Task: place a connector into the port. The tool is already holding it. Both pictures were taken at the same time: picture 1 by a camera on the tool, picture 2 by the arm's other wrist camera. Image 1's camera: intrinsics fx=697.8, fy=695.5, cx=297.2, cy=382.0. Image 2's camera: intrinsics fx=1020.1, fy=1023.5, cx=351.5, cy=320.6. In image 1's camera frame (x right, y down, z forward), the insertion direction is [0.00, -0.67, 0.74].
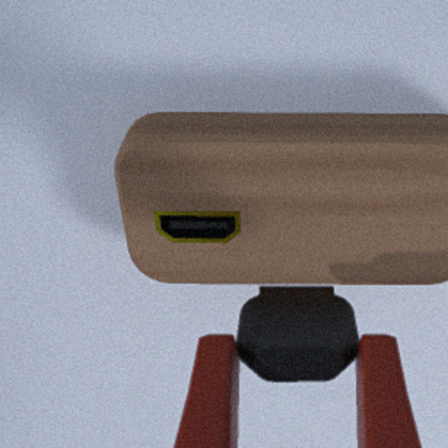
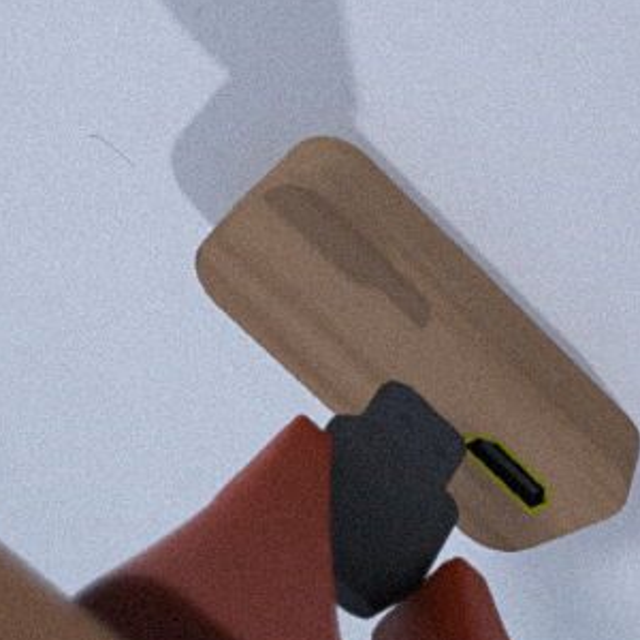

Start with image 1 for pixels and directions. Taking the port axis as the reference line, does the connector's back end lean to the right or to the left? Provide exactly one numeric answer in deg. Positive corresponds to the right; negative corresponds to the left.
-1

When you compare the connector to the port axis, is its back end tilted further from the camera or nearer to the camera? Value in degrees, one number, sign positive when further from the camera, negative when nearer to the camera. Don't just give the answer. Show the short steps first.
If it were straight, the connector would be seen about 35° from end-on
It's seen about 24° from end-on
Its back end leans 35 - 24 = 11° nearer to the camera, so its tip points further from the camera
=> -11

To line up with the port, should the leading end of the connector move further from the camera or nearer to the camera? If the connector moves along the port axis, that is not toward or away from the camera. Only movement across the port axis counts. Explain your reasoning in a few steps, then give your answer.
Image 1: tip at (296, 296), port at (198, 227)
Image 2: tip at (429, 415), port at (509, 471)
Let g be the gap along the axis, d the offset away from image 1's camera, and s the offset to the right in image 1
s ≈ 20.0 mm
In image 1 it looks 8.2 mm out along the axis: 0.51 g + 0.85 d - 0.12 s = 8.2
In image 2 it looks -2.8 mm out along the axis: 0.75 g - 0.51 d - 0.41 s = -2.8
Solving: g = 11.1 mm, d = 5.8 mm
=> nearer
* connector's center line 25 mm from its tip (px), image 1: (298, 360)
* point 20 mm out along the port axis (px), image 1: (186, 285)
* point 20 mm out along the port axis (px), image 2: (467, 578)
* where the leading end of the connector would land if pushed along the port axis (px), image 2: (456, 361)
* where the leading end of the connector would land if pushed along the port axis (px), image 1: (296, 264)
